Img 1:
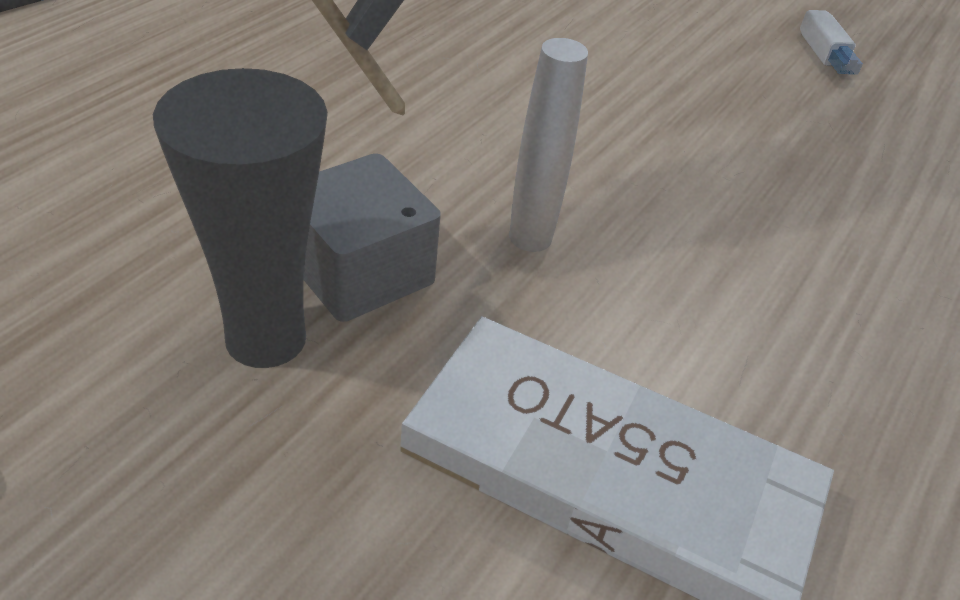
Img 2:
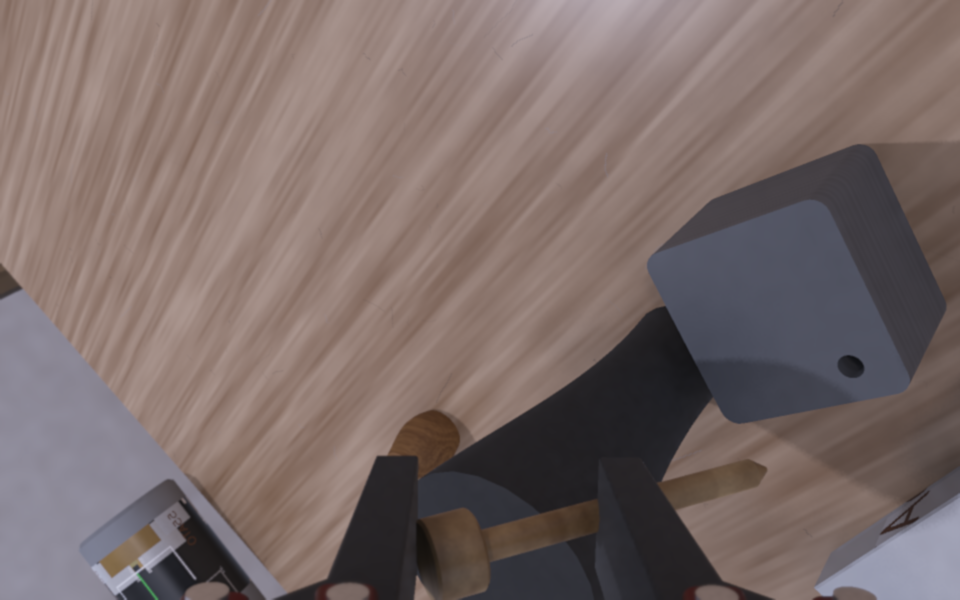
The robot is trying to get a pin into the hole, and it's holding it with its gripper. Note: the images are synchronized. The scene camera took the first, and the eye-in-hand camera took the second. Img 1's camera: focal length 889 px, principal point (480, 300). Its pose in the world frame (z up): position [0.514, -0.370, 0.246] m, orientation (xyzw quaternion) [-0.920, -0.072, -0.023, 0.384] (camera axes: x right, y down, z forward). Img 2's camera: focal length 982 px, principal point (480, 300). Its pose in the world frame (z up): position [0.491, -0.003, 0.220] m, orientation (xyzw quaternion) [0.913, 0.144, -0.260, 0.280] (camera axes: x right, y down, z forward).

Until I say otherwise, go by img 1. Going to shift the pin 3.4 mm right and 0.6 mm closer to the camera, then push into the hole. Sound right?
Not yet. Swing the pin's tail end 34.5° right and 2.1° closer to the camera, pivoting on its tip. Then make that move, and guide it straight in.
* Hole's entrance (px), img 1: (408, 212)
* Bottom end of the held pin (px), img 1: (403, 114)
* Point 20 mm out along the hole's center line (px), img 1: (411, 167)
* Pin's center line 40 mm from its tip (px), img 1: (332, 14)
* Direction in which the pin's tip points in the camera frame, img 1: [0.48, 0.63, 0.61]
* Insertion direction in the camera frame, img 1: [-0.10, 0.70, 0.70]
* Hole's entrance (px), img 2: (850, 366)
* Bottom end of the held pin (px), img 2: (765, 469)
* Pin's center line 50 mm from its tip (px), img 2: (506, 540)
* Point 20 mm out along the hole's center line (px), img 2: (820, 417)
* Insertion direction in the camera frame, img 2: [0.56, -0.44, 0.71]
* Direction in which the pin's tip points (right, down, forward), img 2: [0.93, -0.17, 0.33]
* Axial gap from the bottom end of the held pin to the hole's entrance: 40.8 mm
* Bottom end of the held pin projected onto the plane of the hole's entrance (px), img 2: (834, 359)
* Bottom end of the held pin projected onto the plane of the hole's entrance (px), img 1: (399, 210)
